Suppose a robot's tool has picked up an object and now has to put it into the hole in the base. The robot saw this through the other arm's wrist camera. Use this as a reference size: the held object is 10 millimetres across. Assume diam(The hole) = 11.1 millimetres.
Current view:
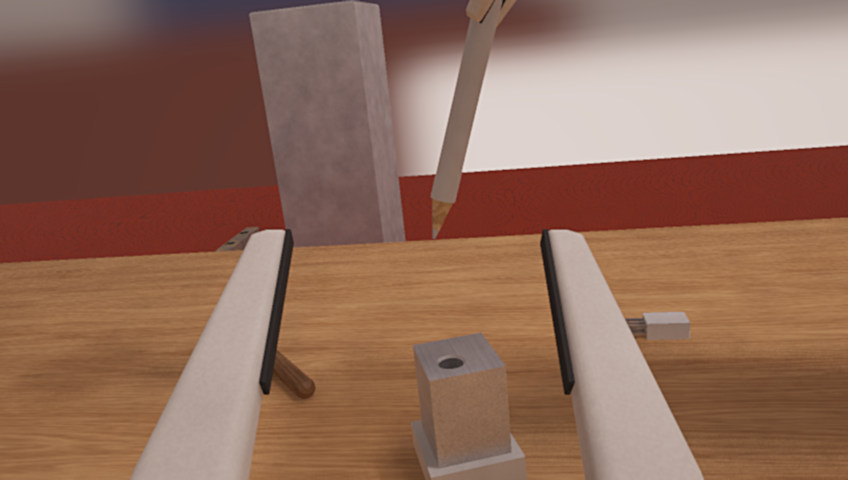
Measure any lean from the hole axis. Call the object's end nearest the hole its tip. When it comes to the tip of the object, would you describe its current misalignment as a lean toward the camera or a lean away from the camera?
Toward

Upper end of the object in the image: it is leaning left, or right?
right

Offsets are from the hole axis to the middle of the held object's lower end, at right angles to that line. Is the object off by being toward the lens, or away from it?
Toward the lens, 7 mm.

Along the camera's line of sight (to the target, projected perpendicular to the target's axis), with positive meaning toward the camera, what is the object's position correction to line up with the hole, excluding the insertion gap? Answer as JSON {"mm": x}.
{"mm": -7}

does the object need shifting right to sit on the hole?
yes
